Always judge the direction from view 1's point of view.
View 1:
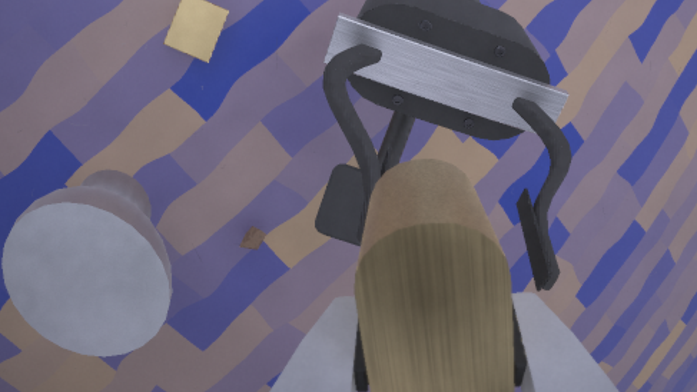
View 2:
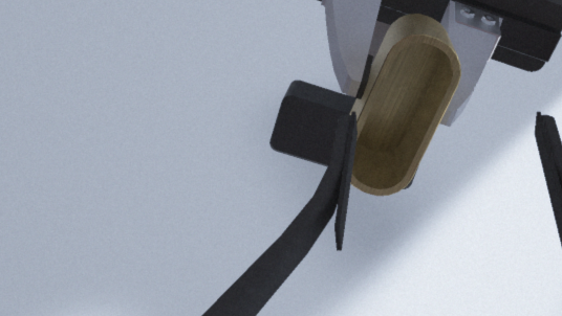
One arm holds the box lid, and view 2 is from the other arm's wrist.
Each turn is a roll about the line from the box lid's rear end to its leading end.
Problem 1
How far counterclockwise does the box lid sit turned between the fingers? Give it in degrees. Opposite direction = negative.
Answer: 6
